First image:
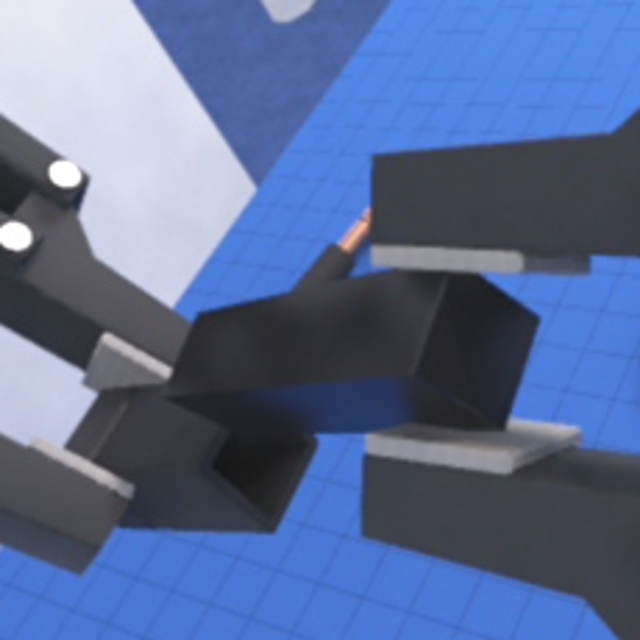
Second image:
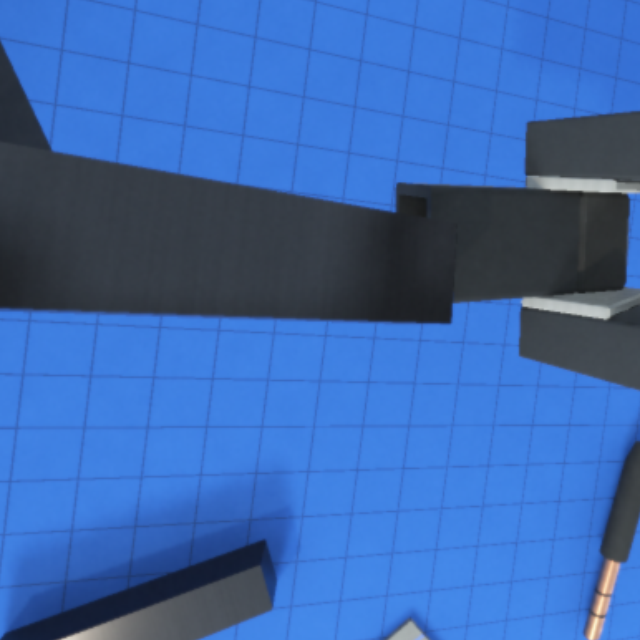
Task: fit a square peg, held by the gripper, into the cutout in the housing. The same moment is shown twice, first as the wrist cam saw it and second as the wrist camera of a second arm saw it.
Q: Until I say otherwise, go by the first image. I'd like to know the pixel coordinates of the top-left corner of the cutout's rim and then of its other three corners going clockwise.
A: (253, 389), (309, 443), (271, 519), (210, 466)
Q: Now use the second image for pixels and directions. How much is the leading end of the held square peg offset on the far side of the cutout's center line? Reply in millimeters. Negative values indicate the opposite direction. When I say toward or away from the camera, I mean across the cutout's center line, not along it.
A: -15.1
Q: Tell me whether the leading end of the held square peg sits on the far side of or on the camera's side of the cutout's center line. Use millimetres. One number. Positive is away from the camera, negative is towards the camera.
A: -15.1
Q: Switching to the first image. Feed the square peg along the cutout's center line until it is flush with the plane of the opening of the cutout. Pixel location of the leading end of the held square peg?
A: (208, 375)
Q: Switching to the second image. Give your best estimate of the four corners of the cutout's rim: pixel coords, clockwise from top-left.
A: (398, 194), (426, 198), (425, 291), (398, 277)
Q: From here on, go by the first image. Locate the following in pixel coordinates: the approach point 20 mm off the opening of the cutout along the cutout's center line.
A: (357, 451)
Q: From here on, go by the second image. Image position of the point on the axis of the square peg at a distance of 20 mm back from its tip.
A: (281, 261)
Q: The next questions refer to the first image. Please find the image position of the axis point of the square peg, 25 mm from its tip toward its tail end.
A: (305, 364)
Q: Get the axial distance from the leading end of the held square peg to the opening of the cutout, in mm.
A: 2.4
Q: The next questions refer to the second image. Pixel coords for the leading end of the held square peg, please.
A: (428, 275)
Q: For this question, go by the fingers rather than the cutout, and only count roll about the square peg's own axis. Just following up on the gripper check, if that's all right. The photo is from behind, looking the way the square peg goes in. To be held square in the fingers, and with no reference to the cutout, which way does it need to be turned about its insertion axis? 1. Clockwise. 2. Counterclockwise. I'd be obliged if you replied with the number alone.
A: 2
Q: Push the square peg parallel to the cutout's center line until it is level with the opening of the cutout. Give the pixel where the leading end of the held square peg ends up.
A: (444, 275)
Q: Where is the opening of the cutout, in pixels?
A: (411, 240)
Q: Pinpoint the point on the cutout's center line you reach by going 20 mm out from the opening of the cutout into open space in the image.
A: (276, 242)
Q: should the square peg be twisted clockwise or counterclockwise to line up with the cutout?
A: clockwise
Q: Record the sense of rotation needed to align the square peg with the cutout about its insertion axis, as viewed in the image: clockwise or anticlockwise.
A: clockwise
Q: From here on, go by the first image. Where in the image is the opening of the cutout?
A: (262, 454)
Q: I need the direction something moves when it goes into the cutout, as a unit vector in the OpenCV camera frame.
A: [-0.83, 0.06, 0.55]
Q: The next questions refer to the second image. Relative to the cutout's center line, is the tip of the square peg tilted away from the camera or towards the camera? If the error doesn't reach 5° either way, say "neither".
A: Away
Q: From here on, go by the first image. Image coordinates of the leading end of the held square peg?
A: (218, 374)
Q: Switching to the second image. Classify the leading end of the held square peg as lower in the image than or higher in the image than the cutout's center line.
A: Lower
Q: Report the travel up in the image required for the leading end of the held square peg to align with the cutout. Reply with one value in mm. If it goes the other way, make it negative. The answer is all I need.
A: 5.6
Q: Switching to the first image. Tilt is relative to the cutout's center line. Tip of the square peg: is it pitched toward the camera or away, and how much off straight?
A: Away, 14.7°
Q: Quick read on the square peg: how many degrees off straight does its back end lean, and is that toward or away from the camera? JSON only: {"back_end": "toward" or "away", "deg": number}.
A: {"back_end": "toward", "deg": 14.7}
